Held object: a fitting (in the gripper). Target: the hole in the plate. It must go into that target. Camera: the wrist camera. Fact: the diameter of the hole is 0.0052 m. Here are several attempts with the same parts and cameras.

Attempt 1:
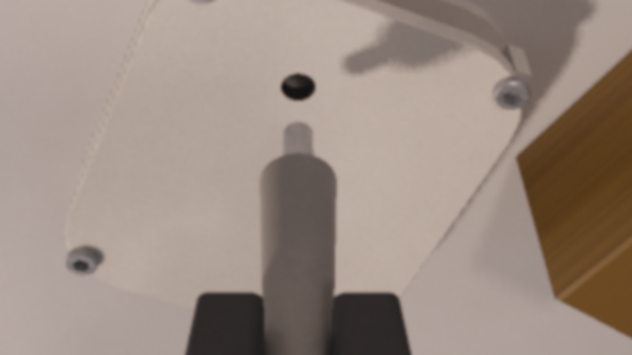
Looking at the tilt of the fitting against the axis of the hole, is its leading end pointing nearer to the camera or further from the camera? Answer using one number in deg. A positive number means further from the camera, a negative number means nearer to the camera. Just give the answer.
0
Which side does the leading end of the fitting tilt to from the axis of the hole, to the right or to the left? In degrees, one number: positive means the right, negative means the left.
0
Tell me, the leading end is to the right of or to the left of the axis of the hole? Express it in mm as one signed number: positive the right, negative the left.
0
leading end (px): (298, 132)
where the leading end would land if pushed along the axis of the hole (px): (298, 87)

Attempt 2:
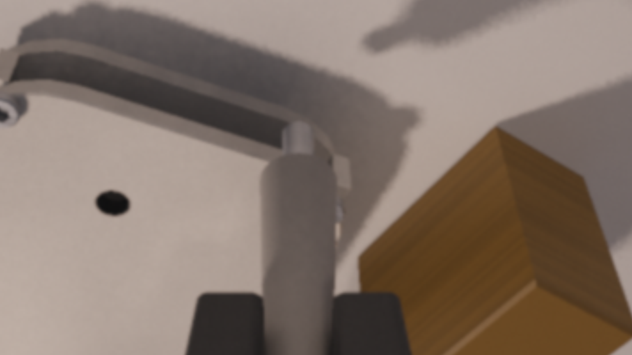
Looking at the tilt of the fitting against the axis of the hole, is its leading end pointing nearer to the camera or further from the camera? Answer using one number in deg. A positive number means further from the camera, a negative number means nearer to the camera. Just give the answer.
0
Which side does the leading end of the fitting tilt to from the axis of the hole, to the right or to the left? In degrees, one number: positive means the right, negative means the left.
0
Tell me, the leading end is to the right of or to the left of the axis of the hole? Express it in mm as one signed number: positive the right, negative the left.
27
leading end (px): (298, 132)
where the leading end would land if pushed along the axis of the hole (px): (298, 130)

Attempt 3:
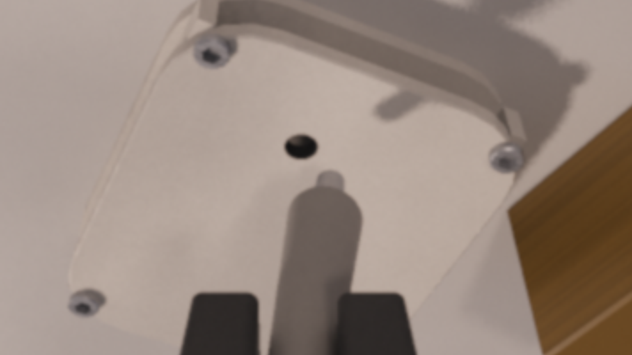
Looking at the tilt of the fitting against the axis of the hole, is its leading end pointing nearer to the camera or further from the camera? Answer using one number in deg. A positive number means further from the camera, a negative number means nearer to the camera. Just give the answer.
14
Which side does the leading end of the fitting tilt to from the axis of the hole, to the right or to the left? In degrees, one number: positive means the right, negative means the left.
6
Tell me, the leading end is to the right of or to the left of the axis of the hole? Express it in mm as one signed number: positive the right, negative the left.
5
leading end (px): (330, 182)
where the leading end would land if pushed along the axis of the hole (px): (328, 133)

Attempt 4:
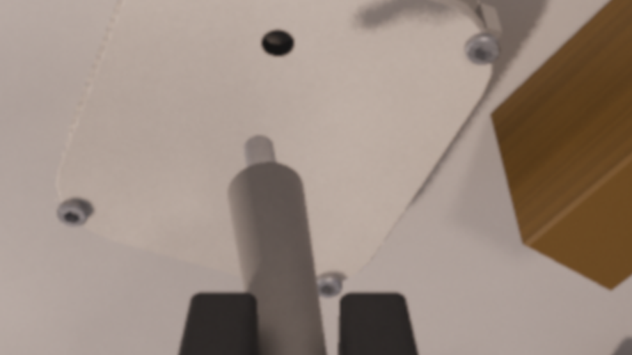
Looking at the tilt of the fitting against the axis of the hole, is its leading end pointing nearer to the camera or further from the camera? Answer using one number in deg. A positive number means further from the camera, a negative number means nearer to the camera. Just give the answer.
5
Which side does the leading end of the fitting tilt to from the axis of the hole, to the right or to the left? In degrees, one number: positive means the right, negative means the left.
-7
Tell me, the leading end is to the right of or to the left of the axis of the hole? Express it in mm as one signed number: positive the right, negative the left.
-2
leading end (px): (258, 146)
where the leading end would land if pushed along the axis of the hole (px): (262, 62)

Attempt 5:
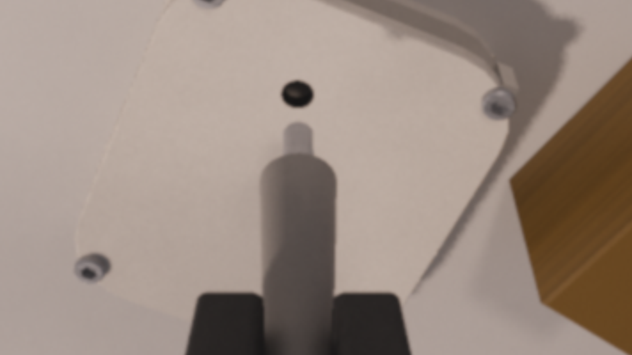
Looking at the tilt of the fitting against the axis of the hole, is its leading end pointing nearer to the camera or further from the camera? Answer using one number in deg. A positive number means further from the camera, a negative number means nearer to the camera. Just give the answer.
-6
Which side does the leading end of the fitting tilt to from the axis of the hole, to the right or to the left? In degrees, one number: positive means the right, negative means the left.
-2
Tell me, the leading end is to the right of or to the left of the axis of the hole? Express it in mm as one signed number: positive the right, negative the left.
0
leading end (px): (298, 132)
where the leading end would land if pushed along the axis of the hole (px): (302, 67)

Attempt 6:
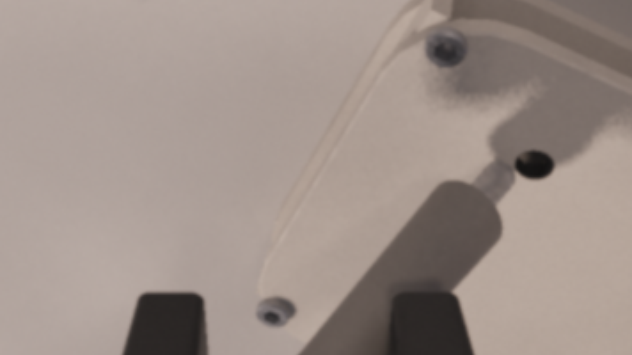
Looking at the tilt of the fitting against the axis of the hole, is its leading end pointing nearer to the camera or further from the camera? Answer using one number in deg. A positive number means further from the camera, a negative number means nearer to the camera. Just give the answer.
5
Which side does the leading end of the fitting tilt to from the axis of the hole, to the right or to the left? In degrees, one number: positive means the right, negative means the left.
26
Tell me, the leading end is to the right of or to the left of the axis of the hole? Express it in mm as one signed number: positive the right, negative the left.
-5
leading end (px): (502, 173)
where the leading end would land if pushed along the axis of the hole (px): (502, 163)

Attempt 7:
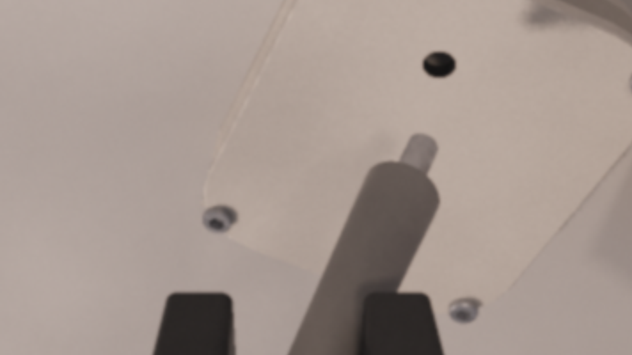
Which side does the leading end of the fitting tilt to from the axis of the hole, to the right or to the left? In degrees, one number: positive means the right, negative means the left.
17
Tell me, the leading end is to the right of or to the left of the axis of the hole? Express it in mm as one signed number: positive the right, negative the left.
-3
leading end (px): (423, 144)
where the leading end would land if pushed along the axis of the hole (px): (422, 57)

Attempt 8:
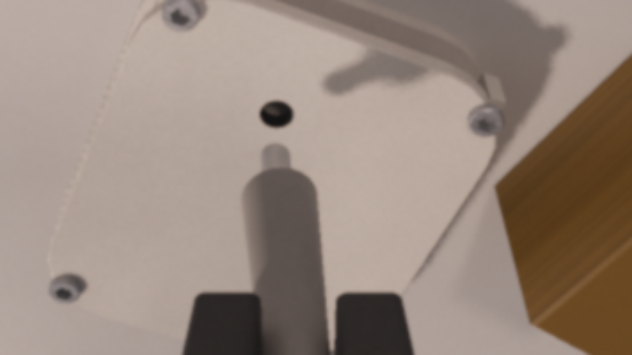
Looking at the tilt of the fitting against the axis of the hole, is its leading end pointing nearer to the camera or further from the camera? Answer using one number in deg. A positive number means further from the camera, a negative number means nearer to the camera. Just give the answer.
4
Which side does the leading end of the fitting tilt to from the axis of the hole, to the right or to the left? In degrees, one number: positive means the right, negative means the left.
-5
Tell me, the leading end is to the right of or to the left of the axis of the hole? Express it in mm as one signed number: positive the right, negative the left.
0
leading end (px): (275, 154)
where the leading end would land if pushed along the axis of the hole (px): (276, 108)
